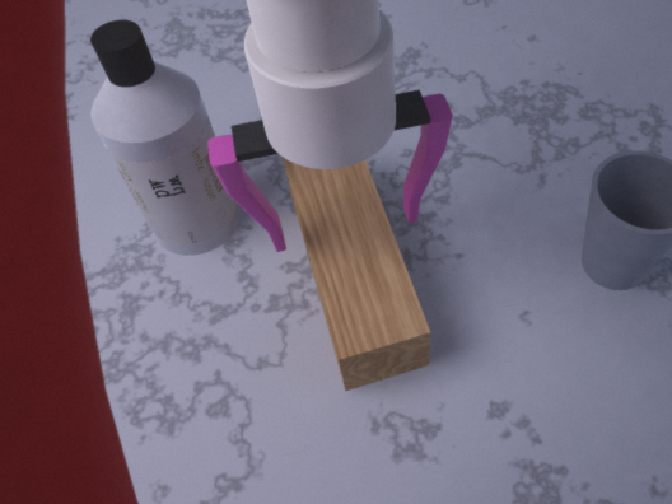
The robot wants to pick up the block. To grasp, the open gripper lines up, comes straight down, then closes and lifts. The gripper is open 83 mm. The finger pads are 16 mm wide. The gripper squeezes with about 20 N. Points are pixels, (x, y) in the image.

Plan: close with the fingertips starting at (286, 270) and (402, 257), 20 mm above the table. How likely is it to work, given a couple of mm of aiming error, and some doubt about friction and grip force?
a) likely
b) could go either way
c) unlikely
a
